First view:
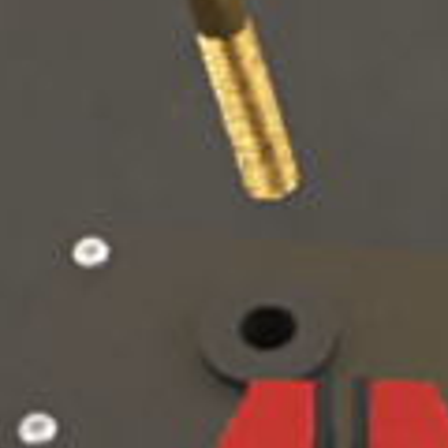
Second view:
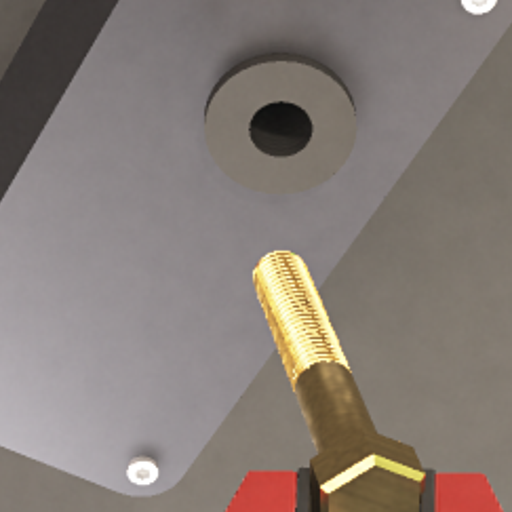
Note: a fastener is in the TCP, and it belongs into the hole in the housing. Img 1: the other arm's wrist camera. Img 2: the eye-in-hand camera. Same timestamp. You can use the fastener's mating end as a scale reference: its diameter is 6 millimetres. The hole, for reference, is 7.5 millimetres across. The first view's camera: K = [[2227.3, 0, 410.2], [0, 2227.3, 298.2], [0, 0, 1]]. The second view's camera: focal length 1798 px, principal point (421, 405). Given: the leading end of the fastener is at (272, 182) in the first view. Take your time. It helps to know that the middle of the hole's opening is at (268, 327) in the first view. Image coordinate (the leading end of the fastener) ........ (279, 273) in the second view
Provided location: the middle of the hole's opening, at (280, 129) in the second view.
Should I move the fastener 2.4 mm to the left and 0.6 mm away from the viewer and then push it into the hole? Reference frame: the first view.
No. Tilt the fastener's rear end 9 degrees to the right and 6 degrees toward the viewer, pivoting on its tip. Then make that move, and guide it straight in.
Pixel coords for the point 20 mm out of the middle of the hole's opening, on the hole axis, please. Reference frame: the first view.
(256, 220)
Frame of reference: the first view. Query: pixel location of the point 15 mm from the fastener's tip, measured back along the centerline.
(241, 84)
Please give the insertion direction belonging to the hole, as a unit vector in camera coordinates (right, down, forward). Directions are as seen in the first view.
[0.02, 0.65, 0.76]
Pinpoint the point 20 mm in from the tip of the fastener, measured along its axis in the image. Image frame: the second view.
(316, 367)
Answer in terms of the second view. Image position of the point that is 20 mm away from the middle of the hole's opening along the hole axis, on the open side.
(288, 221)
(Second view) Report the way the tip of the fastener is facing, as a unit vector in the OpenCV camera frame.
[-0.25, -0.52, 0.82]
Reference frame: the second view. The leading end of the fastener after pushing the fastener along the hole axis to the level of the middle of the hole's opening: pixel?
(270, 145)
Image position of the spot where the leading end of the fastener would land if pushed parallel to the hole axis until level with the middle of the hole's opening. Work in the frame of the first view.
(287, 329)
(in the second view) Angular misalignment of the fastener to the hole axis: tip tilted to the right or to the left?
left
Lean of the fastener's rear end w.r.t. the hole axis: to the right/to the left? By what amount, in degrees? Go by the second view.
9 degrees right
